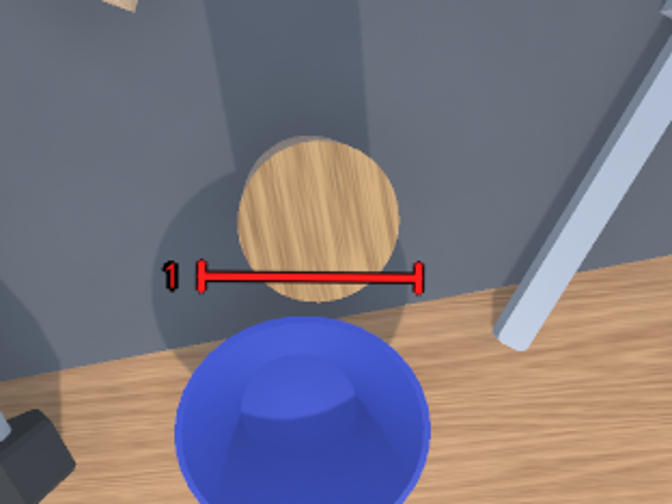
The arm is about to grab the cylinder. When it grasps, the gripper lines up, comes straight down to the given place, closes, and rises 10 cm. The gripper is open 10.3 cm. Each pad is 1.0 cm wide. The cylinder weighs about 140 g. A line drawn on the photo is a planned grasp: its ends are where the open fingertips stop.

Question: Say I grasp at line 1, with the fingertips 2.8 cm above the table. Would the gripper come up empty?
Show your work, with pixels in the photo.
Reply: Open fingertips: (201, 276) and (418, 278)
Way in: clear.
The fingers overlap it by 4.1 cm from their tips.
They meet a corner or a slope.
That's too steep for friction to hold.
Answer: Yes.
